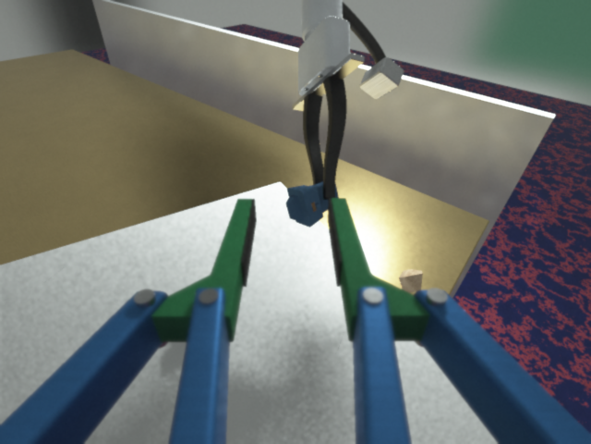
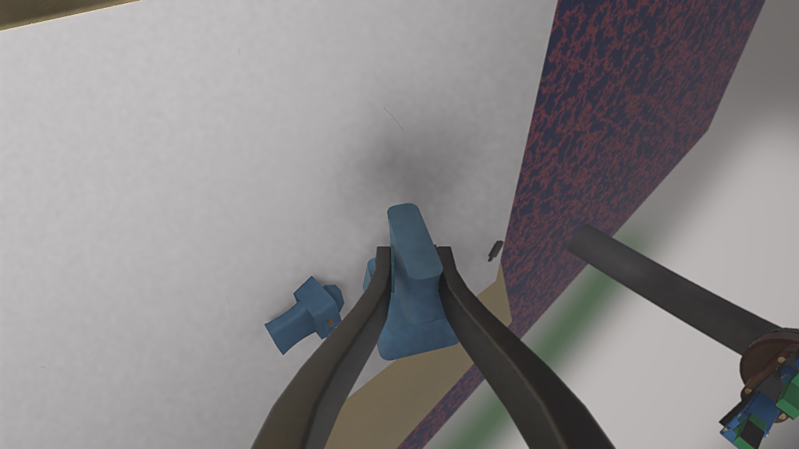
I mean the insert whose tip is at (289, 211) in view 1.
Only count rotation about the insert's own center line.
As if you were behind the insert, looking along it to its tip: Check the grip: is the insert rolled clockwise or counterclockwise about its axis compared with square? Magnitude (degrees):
14° counterclockwise
